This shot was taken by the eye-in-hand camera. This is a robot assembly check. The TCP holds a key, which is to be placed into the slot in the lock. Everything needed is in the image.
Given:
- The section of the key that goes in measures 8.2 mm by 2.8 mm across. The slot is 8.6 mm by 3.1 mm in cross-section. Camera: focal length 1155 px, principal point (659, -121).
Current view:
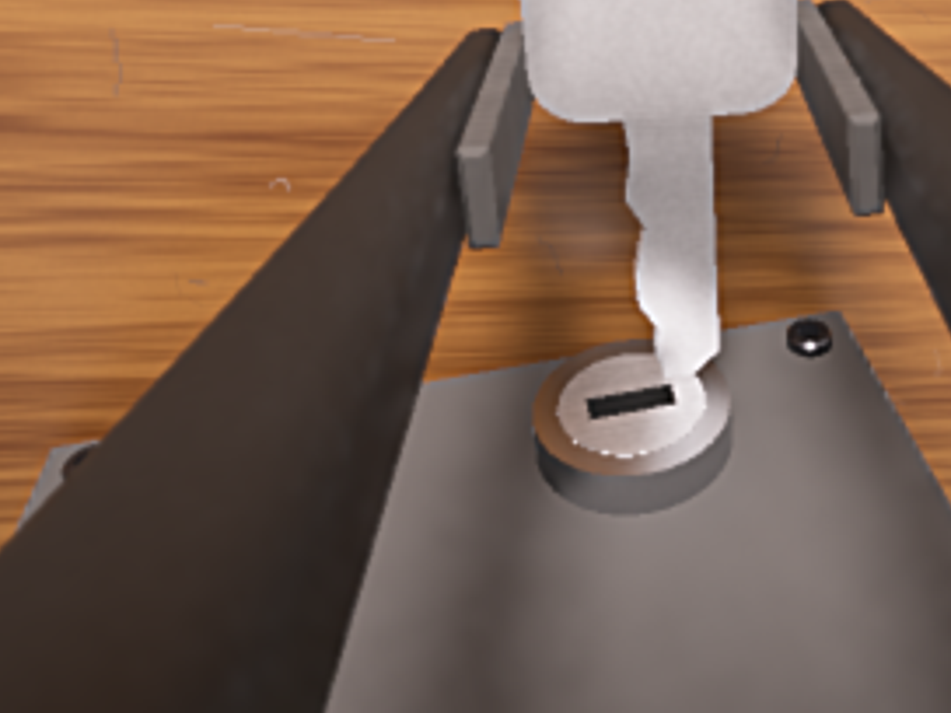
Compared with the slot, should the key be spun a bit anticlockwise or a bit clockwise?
anticlockwise

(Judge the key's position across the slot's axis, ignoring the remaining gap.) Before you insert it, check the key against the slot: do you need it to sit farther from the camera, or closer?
Closer

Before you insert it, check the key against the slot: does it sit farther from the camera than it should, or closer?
Farther

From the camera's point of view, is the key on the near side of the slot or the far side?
The far side.

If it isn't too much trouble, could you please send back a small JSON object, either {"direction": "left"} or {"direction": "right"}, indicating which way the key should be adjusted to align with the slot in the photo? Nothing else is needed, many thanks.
{"direction": "left"}

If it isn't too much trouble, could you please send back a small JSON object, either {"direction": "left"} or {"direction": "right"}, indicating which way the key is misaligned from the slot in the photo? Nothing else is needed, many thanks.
{"direction": "right"}

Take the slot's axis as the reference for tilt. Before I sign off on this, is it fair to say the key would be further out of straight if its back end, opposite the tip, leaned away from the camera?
No

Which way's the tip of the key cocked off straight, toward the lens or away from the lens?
Away

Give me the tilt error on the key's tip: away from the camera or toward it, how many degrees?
Away from the camera, 7°
